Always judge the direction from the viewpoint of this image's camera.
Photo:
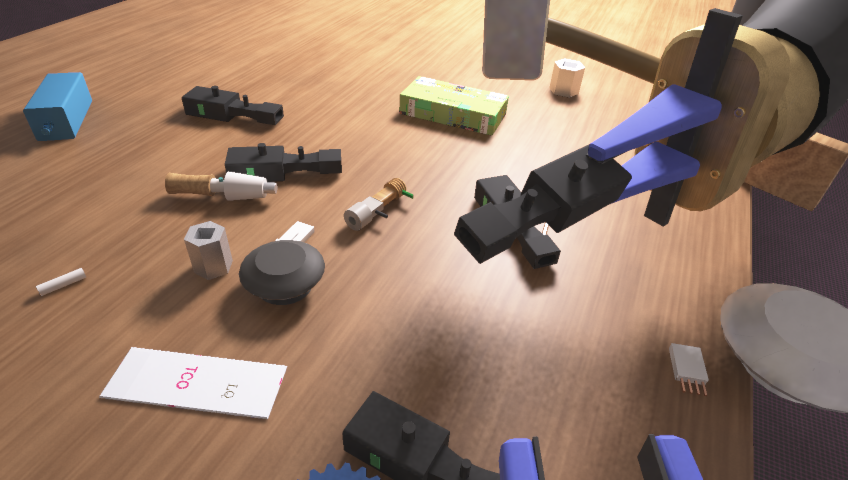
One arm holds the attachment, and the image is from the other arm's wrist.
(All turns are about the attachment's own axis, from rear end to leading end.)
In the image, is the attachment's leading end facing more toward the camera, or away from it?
toward
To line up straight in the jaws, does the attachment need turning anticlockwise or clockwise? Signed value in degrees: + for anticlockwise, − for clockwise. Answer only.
16.0
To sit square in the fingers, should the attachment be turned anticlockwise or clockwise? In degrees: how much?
anticlockwise, 16.0°
